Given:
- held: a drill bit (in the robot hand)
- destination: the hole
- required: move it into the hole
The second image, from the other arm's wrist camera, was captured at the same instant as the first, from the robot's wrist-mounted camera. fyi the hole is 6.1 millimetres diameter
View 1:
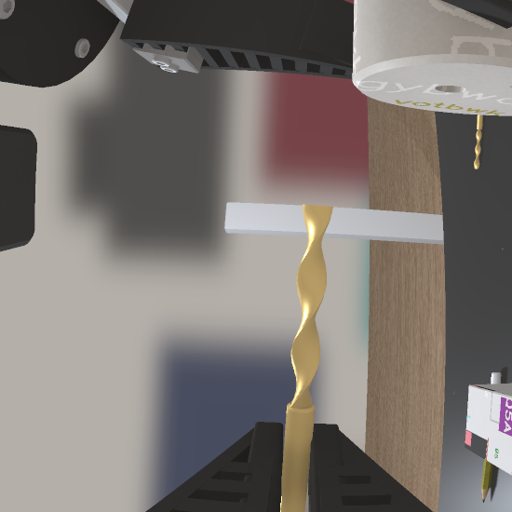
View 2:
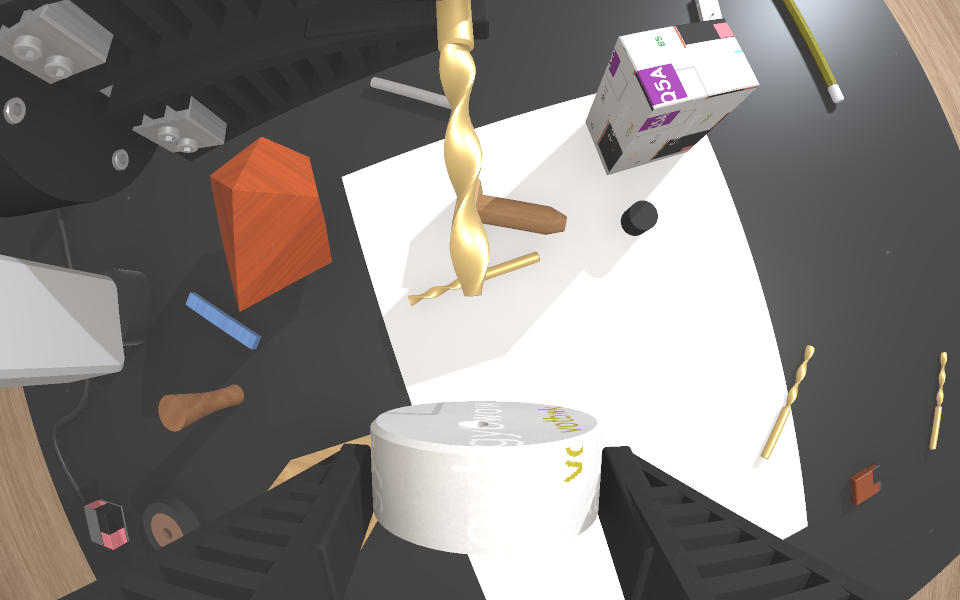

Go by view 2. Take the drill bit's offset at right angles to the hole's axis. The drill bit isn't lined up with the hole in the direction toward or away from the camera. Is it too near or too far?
Too near

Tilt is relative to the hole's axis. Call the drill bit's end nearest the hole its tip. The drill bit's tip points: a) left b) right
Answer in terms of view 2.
b

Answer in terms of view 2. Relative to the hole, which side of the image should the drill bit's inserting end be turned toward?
Left

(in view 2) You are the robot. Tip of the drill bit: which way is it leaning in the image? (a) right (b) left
a

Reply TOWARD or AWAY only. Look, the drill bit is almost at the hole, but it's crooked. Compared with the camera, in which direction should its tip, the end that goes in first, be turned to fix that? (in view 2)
TOWARD

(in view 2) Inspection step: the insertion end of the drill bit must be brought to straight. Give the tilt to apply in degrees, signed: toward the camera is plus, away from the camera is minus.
2.6°
